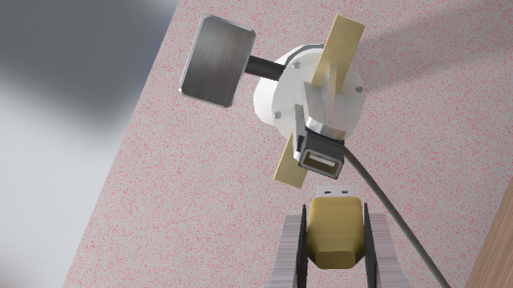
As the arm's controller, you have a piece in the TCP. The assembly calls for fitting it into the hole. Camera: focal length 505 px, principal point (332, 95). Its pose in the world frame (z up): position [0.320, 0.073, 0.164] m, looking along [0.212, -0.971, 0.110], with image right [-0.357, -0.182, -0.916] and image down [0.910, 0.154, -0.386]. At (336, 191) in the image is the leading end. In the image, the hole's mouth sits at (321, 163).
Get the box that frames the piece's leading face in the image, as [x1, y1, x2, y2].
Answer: [317, 184, 355, 198]

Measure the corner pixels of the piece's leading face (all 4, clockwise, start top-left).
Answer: (317, 185), (355, 184), (355, 197), (318, 198)

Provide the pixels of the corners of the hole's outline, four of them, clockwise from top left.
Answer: (307, 151), (339, 163), (334, 175), (302, 163)

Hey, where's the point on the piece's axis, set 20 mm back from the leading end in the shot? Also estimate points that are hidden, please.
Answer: (336, 220)

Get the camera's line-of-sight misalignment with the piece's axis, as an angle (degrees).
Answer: 23

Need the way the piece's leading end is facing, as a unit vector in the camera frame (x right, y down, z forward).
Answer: [0.01, -0.21, 0.98]

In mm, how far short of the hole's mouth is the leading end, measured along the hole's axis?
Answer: 24 mm

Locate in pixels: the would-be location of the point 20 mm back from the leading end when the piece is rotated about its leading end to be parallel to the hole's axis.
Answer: (337, 220)

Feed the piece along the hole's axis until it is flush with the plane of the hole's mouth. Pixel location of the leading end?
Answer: (336, 164)

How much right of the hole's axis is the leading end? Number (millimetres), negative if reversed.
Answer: +5

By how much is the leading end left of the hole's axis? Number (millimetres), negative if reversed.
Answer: -5

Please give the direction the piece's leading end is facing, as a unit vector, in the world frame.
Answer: [0.01, -0.98, 0.18]

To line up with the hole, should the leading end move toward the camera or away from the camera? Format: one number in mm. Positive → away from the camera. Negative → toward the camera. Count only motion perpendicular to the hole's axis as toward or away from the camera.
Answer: 0

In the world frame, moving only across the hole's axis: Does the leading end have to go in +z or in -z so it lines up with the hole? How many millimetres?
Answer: 5 mm +z

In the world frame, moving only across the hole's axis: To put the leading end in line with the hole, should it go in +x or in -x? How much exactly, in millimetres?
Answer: 1 mm +x

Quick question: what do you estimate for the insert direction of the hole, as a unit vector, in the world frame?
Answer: [0.00, -0.98, 0.19]

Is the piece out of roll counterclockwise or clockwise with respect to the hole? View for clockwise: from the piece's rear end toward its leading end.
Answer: counterclockwise

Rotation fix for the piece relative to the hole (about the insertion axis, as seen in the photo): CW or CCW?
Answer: CW

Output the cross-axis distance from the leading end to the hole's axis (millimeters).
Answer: 5
